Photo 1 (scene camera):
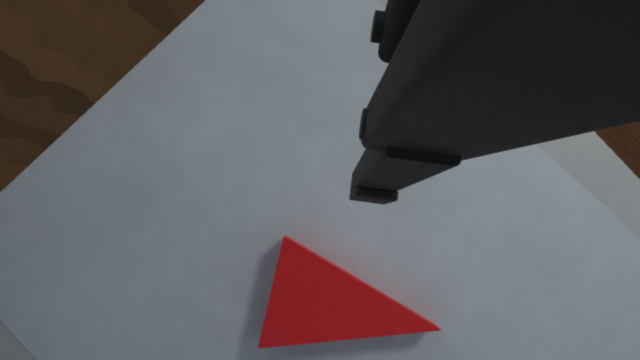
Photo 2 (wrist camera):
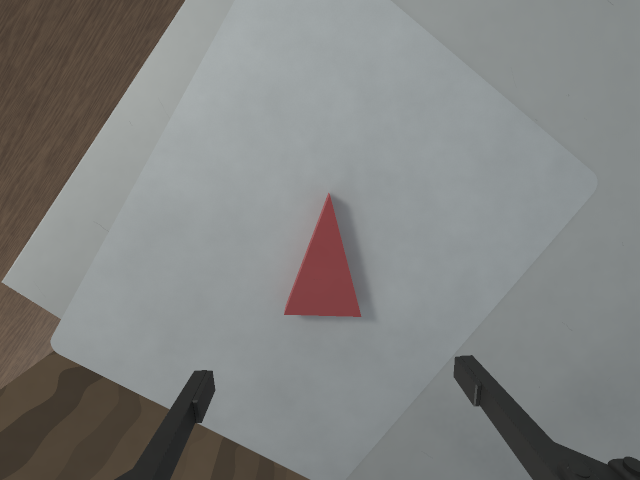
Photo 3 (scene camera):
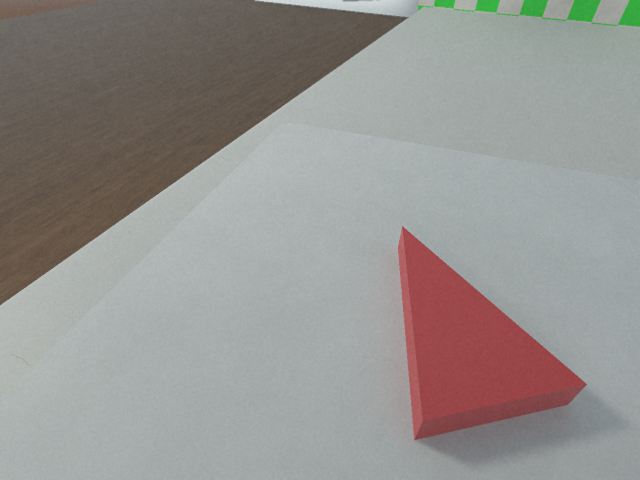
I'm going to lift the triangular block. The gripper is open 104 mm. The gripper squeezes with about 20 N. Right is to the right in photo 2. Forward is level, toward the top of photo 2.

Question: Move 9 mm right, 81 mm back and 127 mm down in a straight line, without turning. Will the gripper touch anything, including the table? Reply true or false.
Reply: false
